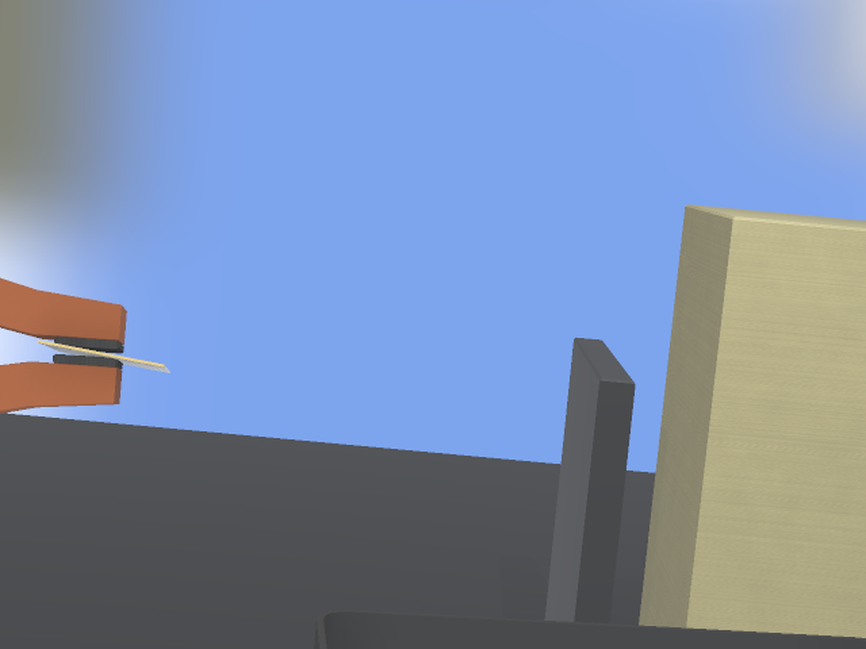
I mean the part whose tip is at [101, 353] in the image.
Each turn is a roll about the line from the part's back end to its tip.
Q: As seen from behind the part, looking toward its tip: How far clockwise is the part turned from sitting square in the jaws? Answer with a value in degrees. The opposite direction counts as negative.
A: -7
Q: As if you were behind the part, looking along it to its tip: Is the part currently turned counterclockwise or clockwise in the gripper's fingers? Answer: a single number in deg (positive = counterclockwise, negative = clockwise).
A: +7
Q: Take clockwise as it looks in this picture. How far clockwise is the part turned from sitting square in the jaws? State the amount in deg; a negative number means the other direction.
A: +7
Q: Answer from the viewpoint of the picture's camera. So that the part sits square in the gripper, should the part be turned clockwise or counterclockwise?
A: Counterclockwise
